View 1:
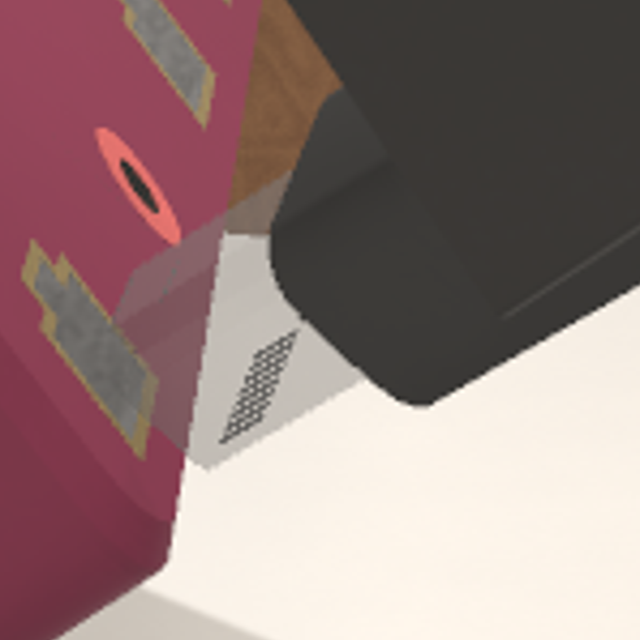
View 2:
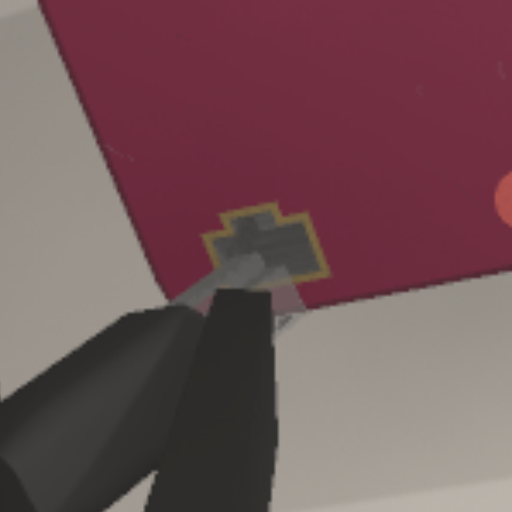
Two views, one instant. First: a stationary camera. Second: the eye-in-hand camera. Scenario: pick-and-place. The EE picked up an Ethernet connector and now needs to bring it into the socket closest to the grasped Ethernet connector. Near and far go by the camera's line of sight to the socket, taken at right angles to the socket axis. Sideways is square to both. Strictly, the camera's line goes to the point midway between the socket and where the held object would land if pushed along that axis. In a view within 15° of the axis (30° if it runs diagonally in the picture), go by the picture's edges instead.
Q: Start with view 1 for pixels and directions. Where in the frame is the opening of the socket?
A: (100, 355)
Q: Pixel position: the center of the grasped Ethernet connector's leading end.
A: (189, 364)
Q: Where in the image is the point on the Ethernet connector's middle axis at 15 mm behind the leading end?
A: (376, 251)
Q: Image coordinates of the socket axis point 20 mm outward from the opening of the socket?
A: (400, 152)
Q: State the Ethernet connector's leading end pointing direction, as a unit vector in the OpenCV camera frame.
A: [-0.63, 0.37, 0.68]
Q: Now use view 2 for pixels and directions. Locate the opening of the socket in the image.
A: (266, 255)
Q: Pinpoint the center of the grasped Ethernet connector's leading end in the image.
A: (266, 293)
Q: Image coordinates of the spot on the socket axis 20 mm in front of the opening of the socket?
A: (223, 344)
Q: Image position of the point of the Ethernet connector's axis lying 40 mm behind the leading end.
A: (17, 481)
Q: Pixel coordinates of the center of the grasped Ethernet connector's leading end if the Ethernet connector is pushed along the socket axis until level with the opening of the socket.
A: (273, 277)
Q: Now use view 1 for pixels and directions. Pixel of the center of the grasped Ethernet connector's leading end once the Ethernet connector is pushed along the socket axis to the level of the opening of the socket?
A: (134, 401)
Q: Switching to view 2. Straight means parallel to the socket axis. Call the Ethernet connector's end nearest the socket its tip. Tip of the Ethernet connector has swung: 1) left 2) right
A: 2
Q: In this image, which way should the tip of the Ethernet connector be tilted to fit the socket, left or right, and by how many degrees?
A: Left, 23 degrees
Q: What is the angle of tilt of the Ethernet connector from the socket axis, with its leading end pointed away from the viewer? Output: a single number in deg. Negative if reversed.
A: -16
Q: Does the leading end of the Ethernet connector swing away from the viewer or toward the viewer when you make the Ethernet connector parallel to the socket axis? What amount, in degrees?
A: away, 16°
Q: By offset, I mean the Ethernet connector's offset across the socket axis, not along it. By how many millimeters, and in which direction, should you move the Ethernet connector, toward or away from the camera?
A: 2.5 mm toward the camera
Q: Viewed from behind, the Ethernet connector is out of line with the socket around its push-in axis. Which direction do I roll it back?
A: Clockwise
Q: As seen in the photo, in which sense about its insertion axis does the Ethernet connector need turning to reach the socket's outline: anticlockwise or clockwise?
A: clockwise
